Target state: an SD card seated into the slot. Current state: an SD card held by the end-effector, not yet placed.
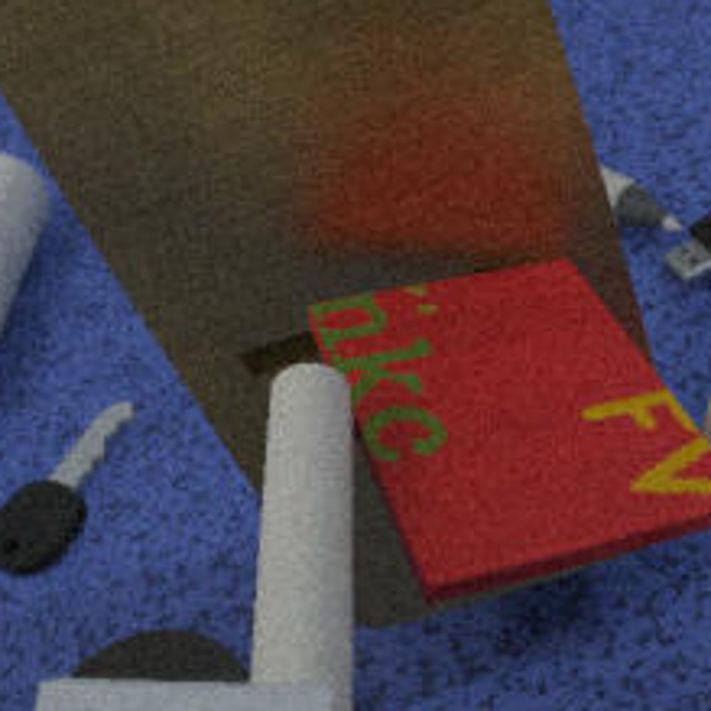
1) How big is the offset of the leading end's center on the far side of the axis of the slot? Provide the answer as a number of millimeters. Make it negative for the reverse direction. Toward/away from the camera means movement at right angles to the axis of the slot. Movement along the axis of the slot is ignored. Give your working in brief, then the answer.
Leading end at (441, 288), slot at (370, 323)
Gap along the axis ≈ 2.5 mm
Pushed straight in, it lands at (437, 272)
Its miss has a component of 38.0 px toward the camera
Scale that way ≈ 8.72 px/mm
Offset = 38.0 / 8.72 = 4.4 mm
=> -4.4

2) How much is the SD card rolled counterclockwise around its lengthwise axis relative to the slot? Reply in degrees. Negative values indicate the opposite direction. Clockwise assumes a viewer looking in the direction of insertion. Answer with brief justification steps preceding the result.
Across its leading end, its midline runs from (307, 313) to (565, 266)
Matched to the slot, that would run from (318, 349) to (562, 228)
So it's rolled about 20° clockwise
=> -20
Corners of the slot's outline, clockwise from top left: (238, 354), (494, 265), (504, 290), (252, 377)
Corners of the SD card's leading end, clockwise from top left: (307, 303), (566, 256), (564, 275), (308, 322)
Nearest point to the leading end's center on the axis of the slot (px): (372, 340)
